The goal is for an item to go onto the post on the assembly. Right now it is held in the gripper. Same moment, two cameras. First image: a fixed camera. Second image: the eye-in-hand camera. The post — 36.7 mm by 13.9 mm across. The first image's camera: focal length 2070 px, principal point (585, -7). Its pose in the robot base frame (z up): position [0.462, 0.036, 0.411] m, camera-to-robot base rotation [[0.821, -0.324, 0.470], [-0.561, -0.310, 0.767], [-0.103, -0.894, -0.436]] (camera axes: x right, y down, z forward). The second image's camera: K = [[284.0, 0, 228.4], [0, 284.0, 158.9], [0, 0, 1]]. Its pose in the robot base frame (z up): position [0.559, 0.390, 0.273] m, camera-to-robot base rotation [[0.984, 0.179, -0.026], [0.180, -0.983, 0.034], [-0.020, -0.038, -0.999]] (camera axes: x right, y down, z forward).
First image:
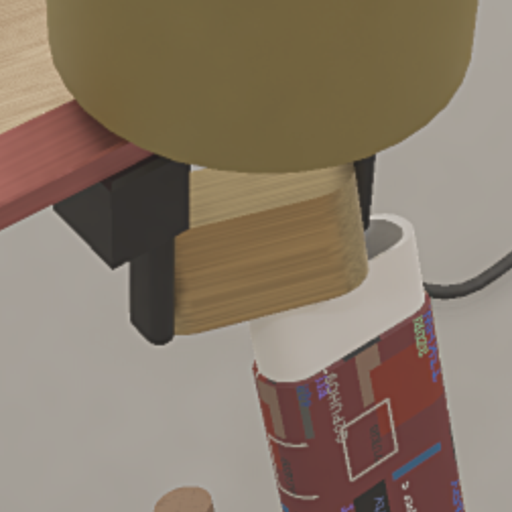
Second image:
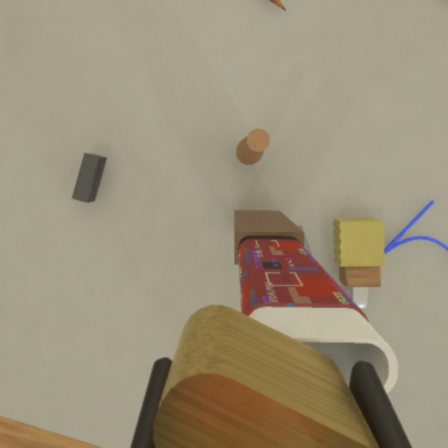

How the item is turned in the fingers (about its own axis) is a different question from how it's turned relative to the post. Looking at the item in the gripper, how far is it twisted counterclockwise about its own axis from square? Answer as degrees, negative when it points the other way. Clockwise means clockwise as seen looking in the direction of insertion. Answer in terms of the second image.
-26
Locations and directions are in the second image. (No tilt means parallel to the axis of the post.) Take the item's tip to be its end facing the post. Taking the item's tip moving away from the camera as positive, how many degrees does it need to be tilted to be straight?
2°
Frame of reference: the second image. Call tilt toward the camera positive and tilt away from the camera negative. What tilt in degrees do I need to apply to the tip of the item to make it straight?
-2°
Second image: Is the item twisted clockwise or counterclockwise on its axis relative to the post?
clockwise
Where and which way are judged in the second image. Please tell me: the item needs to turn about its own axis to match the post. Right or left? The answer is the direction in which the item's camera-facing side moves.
left
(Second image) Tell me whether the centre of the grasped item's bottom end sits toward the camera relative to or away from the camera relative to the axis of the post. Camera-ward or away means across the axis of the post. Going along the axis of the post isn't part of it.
toward
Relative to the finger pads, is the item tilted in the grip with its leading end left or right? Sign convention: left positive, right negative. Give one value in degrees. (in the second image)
0
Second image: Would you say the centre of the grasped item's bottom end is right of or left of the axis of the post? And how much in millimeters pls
14 mm left
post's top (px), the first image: (329, 260)
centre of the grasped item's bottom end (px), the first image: (258, 289)
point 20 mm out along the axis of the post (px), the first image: (312, 169)
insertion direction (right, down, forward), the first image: [0.10, 0.89, 0.44]
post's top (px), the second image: (322, 367)
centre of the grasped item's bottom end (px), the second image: (260, 364)
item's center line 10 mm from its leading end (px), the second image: (265, 399)
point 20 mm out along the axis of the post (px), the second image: (357, 446)
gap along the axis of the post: 1 mm
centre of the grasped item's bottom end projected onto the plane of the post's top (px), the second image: (260, 360)
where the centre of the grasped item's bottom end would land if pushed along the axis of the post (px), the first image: (259, 295)
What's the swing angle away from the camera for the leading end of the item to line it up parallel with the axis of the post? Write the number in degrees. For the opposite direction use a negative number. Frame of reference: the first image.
-2
